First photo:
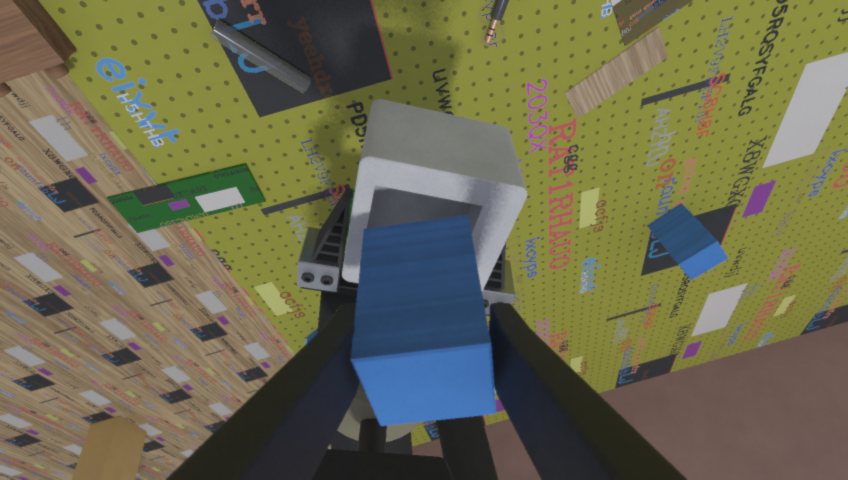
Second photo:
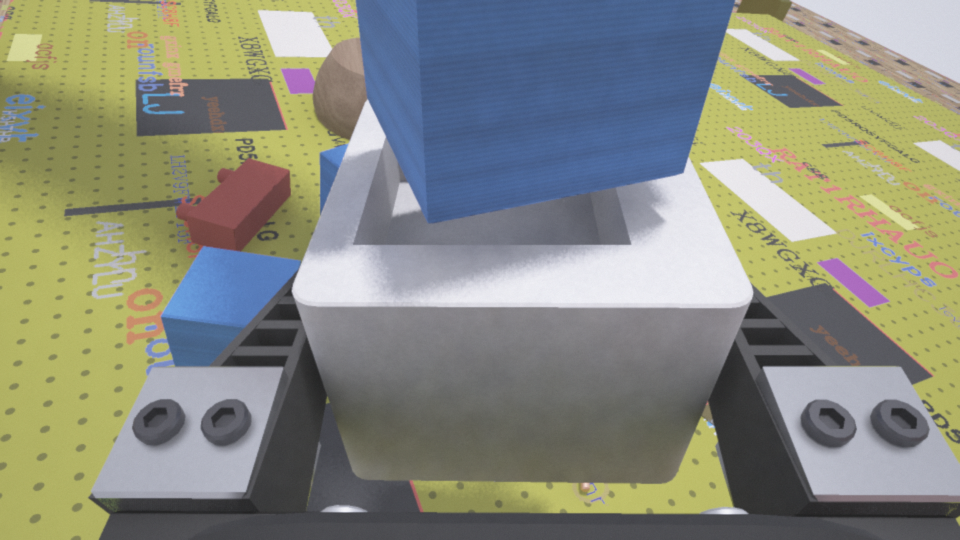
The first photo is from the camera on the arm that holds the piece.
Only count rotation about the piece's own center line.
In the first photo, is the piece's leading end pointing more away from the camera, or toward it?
away

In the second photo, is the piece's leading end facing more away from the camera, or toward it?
away

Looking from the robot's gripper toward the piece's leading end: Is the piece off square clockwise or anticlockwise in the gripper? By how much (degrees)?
8° anticlockwise
